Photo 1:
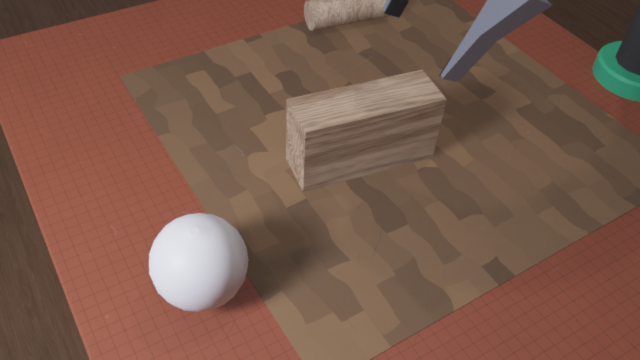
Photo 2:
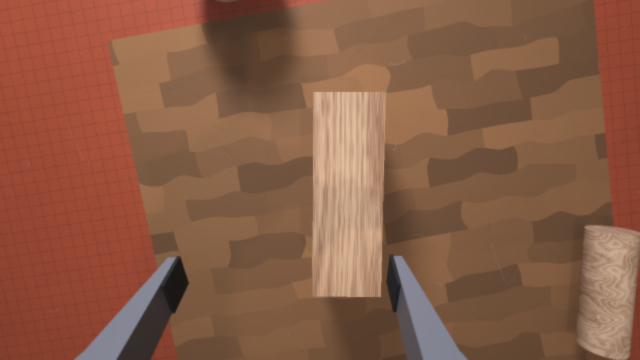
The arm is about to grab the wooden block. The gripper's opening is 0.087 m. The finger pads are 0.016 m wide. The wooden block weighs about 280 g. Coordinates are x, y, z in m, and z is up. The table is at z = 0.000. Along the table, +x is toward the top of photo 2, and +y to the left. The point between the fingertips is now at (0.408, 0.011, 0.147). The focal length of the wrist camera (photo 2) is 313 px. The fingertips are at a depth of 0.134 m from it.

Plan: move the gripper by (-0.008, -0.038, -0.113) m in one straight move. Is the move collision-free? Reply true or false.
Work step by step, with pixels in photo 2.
Path of the gripper's tip: (285, 268) to (351, 225)
Height above the table: 0.147 m to 0.034 m
Nothing is in the way.
Answer: true

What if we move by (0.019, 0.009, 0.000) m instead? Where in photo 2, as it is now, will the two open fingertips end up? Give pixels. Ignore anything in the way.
(162, 226) and (367, 224)
